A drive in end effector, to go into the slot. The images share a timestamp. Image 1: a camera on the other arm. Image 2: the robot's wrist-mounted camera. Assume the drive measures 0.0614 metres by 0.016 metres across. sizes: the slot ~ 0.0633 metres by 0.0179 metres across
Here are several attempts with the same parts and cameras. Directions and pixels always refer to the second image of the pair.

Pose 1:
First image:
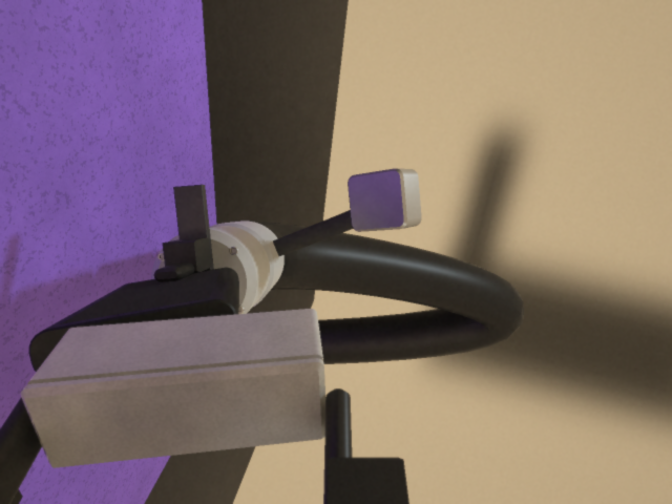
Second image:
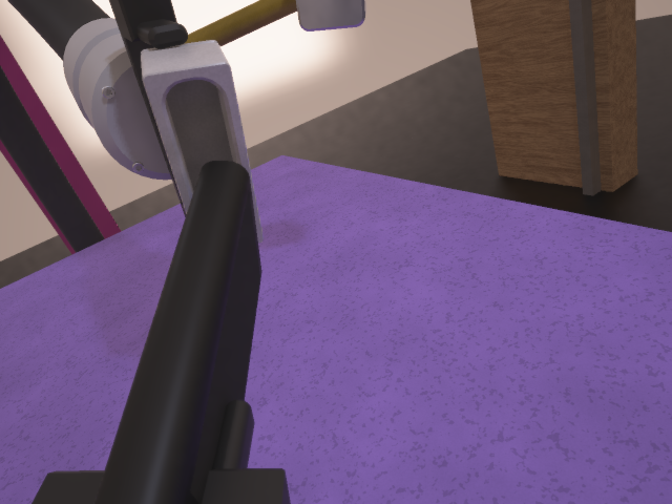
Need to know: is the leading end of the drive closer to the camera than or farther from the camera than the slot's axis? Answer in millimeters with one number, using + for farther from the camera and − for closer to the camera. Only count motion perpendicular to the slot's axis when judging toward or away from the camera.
20.1
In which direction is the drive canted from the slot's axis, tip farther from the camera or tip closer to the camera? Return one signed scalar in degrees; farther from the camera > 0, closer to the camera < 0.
-6
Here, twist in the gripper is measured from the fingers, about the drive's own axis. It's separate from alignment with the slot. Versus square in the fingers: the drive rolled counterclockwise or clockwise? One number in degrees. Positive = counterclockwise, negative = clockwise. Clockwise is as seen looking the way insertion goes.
-4
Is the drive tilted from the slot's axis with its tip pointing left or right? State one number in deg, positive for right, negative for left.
20
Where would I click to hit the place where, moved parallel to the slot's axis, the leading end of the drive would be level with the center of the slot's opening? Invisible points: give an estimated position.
[231, 217]
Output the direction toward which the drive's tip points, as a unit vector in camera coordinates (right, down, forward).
[-0.01, -0.74, 0.67]
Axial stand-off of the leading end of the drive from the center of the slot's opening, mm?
6.8 mm

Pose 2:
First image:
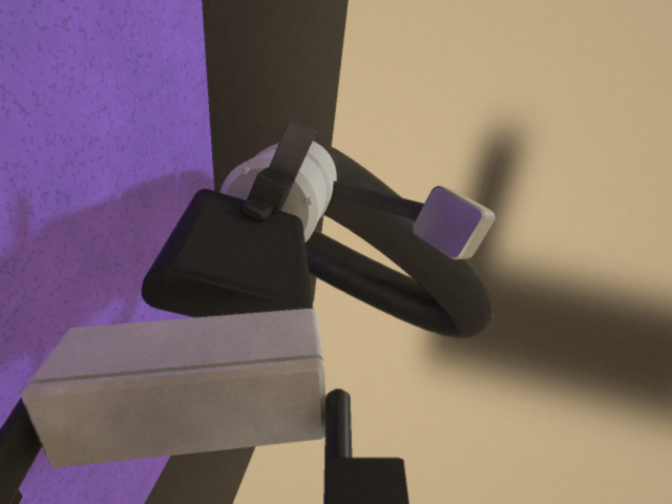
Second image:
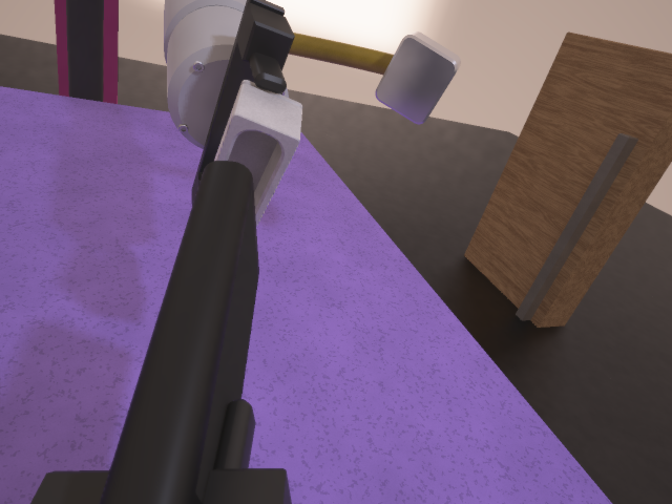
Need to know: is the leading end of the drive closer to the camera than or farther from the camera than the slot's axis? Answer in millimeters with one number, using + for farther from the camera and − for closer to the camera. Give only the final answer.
-6.1
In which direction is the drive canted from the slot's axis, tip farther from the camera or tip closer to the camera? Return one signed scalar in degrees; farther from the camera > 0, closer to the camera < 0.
0
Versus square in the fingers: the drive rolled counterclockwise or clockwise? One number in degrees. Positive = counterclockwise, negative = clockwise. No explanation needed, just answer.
-6
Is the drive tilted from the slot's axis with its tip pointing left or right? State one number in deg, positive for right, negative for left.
0
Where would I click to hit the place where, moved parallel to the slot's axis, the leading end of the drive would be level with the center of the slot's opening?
[243, 184]
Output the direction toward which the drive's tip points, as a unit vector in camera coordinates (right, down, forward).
[-0.01, -0.74, 0.67]
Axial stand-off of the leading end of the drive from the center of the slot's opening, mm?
25.1 mm

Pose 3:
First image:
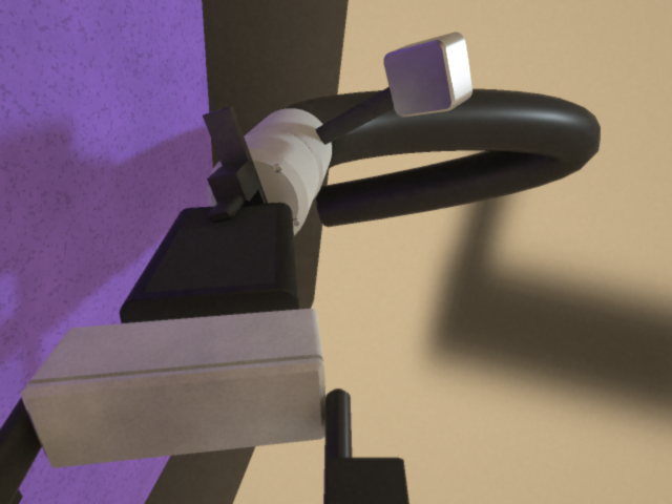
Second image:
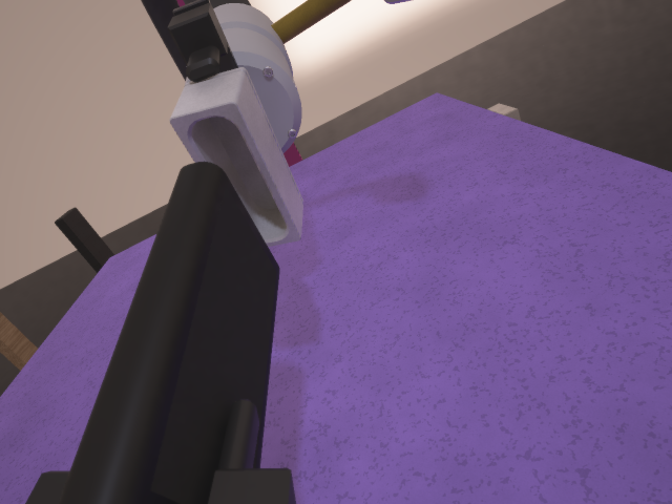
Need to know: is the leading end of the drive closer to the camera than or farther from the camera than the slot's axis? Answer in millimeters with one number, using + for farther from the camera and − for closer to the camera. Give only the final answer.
0.3
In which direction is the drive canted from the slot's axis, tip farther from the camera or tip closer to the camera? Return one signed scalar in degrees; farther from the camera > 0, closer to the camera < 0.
0
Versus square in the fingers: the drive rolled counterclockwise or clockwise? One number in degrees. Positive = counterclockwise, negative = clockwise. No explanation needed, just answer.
14
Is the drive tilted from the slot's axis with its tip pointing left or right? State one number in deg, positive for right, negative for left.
0
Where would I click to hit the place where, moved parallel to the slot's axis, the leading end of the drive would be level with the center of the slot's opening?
[243, 188]
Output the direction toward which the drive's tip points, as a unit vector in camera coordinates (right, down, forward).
[-0.01, -0.75, 0.67]
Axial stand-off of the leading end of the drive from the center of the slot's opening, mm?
22.2 mm
